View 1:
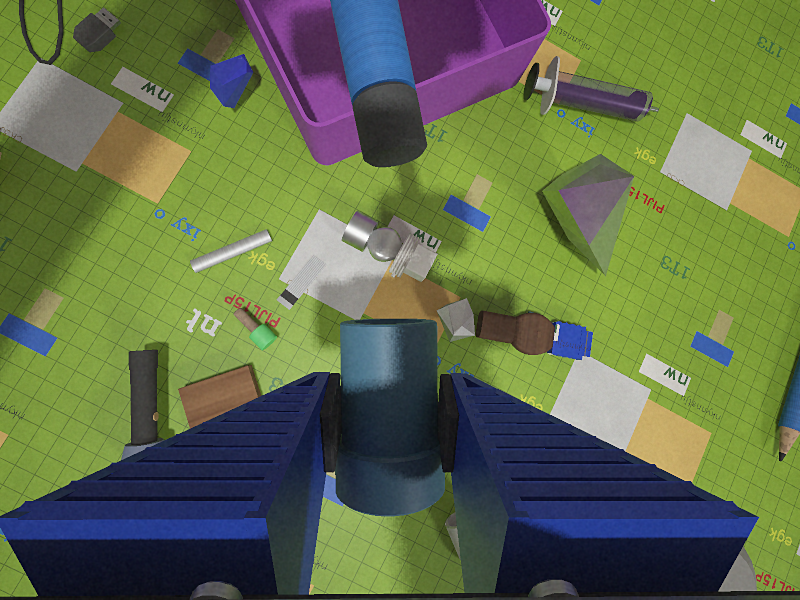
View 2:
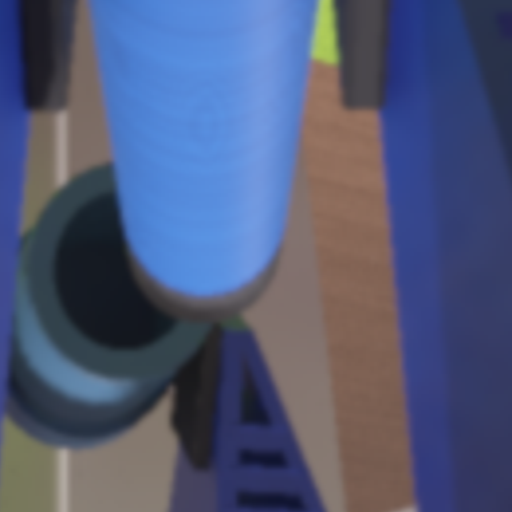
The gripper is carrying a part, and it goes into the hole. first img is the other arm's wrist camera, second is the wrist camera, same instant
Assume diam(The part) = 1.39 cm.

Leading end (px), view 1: [396, 157]
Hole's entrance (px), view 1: [388, 321]
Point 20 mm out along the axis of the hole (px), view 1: [387, 231]
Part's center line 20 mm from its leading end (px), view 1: [376, 62]
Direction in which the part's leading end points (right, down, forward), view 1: [0.20, 0.98, 0.03]
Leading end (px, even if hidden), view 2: [204, 237]
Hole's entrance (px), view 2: [124, 268]
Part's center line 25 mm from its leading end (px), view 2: [204, 160]
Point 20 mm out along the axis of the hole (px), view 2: [156, 223]
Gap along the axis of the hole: 35 mm
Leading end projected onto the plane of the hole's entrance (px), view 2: [140, 314]
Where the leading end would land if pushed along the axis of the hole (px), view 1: [397, 322]
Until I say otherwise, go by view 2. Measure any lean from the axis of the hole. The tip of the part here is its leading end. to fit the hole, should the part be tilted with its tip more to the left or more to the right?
left
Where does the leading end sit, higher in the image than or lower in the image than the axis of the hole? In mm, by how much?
4 mm lower
